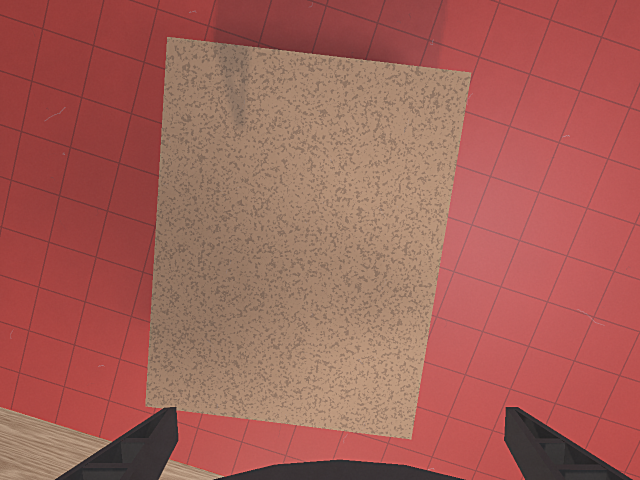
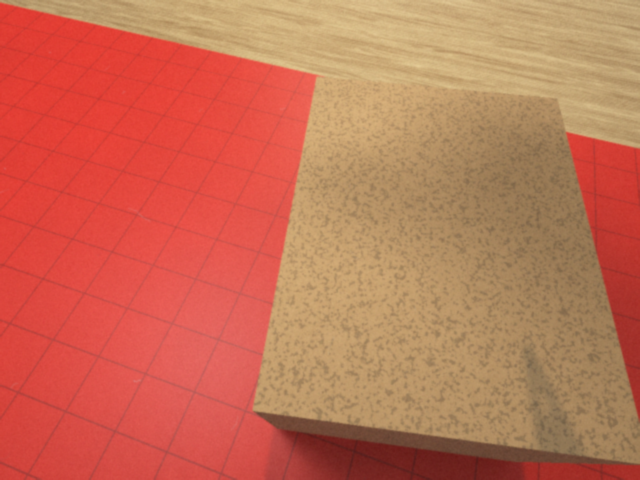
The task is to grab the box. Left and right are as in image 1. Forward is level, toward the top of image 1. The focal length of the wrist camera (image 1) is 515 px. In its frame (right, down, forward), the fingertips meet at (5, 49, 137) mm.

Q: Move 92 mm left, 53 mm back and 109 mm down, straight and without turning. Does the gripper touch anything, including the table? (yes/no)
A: yes

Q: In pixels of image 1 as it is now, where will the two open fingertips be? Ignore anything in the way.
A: (66, 402) and (239, 402)

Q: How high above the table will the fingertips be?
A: 44 mm

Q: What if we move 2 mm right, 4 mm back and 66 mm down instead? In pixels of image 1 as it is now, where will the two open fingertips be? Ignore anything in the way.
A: (234, 343) and (455, 342)

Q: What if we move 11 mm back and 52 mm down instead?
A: (221, 376) and (457, 375)
